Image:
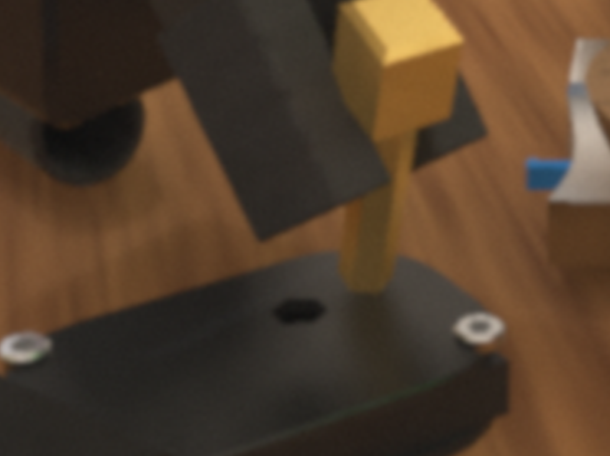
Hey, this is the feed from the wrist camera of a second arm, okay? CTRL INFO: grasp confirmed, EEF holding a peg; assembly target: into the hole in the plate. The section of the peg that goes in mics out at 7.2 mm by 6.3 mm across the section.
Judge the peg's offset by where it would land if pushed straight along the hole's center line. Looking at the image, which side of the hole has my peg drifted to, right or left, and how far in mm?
Right, 8.7 mm
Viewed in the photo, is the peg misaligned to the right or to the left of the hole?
Right
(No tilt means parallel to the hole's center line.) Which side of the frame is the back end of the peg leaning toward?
Right
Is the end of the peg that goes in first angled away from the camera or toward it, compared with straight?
away
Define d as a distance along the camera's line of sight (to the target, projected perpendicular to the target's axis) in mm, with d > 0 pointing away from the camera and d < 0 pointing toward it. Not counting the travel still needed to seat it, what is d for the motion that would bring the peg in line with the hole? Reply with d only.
-6.0
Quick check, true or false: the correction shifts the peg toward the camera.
True
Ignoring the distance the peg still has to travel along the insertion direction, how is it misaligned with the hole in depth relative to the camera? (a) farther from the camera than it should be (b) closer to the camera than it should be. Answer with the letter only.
a
